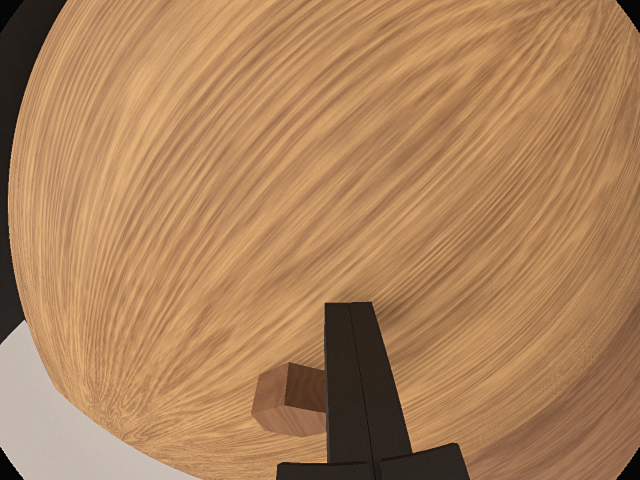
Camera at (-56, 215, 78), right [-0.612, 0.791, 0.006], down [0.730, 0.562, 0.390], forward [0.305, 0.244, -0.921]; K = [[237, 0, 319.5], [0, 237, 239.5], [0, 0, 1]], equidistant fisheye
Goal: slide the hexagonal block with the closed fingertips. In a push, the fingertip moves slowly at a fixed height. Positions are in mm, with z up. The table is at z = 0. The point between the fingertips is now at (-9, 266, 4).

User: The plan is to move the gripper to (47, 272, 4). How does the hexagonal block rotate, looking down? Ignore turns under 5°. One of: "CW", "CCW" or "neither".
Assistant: CCW

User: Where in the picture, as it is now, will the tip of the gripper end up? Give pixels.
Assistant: (286, 381)
